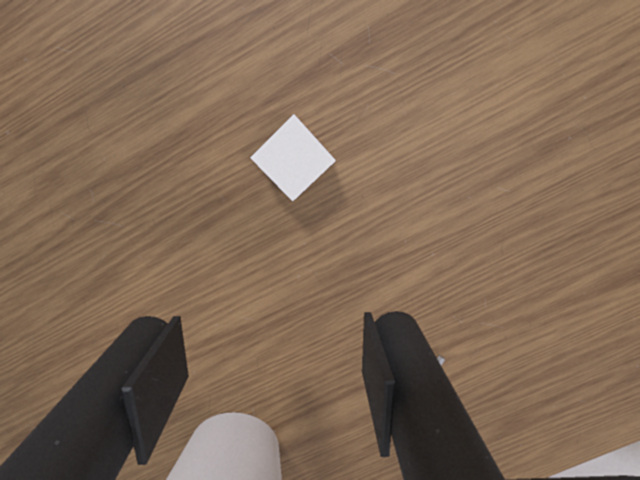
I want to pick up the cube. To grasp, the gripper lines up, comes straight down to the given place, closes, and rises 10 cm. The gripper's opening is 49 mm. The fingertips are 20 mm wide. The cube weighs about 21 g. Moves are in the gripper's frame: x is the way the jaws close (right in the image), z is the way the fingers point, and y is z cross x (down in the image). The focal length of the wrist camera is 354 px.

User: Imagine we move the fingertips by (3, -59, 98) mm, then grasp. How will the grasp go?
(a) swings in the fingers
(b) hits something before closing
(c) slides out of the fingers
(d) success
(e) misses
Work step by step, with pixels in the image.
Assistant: Open fingertips: (242, 125) and (342, 124)
Their height above the table: 17 mm
Way in: clear.
The fingers overlap it by 11 mm from their tips.
They meet a corner or a slope.
That's too steep for friction to hold.
Answer: c
